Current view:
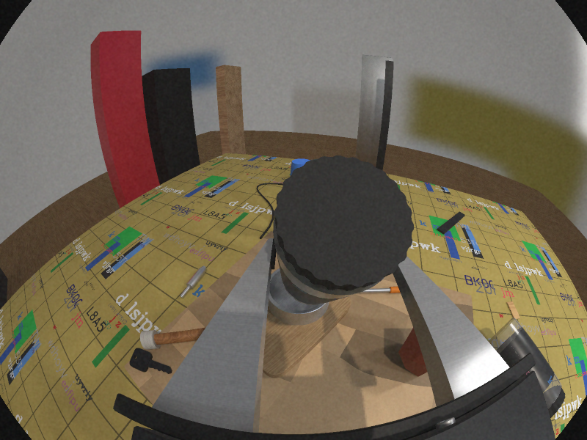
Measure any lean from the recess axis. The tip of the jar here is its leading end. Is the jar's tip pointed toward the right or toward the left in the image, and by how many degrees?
Toward the left, 4°
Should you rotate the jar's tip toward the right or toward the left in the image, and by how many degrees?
Toward the right, 4°
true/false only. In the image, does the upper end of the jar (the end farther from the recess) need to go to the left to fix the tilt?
true
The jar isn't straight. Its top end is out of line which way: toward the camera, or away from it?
toward
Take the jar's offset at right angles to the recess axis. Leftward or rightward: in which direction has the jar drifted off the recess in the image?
Rightward
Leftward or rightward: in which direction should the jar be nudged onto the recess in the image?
Leftward
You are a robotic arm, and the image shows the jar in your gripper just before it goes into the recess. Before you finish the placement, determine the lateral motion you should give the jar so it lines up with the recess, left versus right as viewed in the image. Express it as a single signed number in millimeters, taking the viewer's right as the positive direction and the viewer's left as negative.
-11.9 mm
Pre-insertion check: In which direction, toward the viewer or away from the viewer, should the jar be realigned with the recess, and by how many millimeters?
Away from the viewer, 4.1 mm
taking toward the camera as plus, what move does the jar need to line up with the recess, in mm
-4.1 mm
